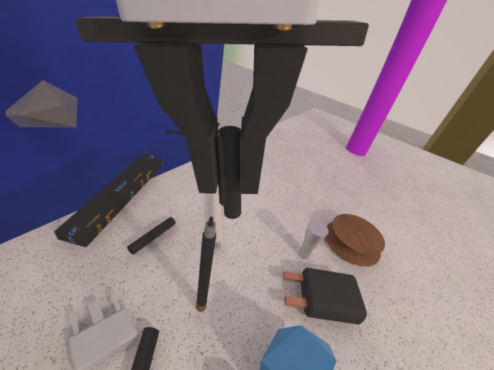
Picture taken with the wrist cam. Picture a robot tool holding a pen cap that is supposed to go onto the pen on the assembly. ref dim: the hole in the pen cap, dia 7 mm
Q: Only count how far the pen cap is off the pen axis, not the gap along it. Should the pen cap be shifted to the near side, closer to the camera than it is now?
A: Yes
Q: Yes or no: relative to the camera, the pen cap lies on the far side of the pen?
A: Yes
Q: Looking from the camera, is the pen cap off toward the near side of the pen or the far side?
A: Far side
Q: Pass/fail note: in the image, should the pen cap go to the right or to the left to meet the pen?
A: To the left
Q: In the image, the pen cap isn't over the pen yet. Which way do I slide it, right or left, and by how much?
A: Left, 10.7 mm
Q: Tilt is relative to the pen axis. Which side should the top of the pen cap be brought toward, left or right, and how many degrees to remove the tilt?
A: Right, 9°
